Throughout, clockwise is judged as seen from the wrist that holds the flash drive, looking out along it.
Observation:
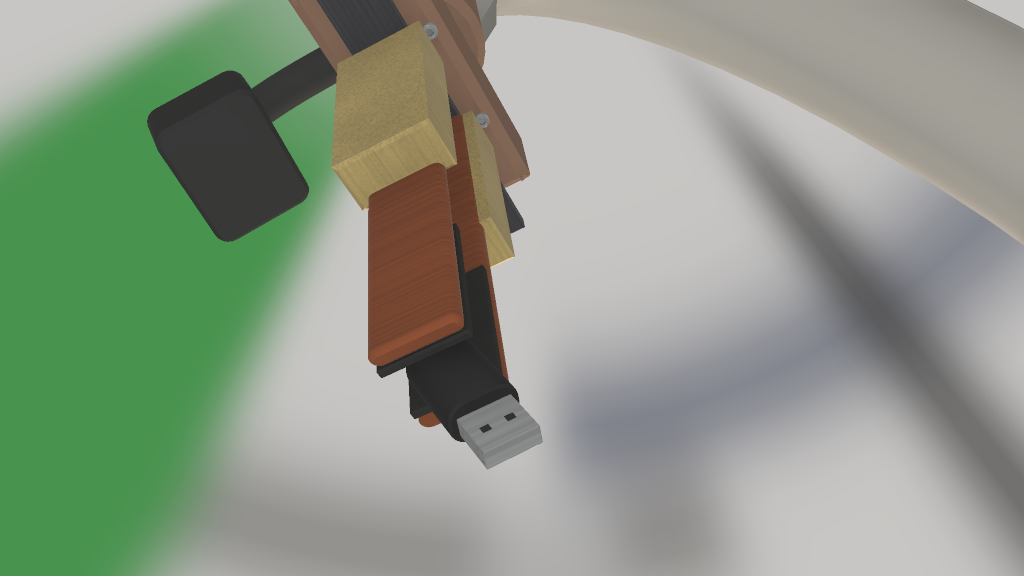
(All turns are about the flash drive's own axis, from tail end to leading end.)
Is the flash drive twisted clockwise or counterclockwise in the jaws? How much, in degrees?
counterclockwise, 18 degrees
